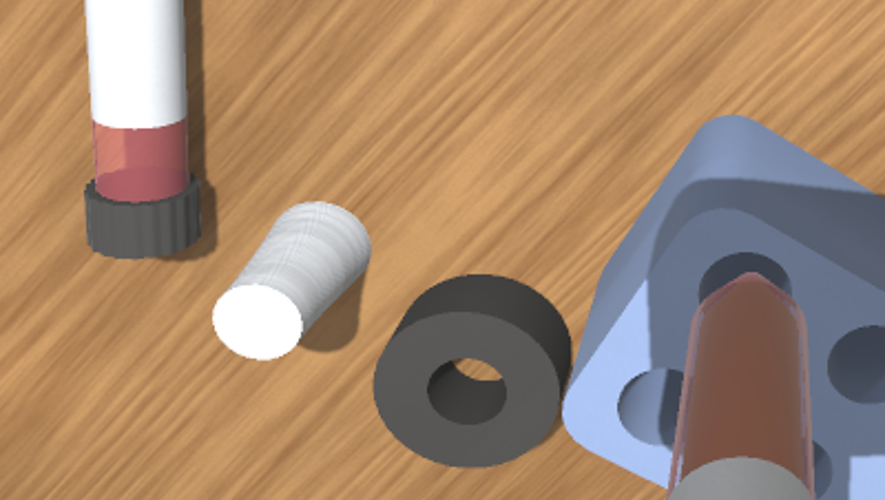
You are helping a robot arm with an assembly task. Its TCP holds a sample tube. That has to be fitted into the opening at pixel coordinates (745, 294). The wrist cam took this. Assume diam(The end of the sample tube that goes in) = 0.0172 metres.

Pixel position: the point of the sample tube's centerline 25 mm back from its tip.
[747, 368]
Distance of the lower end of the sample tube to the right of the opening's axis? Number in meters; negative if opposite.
+0.0010
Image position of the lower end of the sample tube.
[751, 283]
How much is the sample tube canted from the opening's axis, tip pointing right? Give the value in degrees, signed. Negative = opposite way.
+1
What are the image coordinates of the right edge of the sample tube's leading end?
[764, 284]
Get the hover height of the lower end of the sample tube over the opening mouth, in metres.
0.0360 m
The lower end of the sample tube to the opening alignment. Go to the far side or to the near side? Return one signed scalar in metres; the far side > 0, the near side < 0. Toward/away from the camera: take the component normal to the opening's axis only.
+0.0217
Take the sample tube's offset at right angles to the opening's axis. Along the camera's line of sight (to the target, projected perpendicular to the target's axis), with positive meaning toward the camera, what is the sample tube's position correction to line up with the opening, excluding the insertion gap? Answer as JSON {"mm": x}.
{"mm": -21.7}
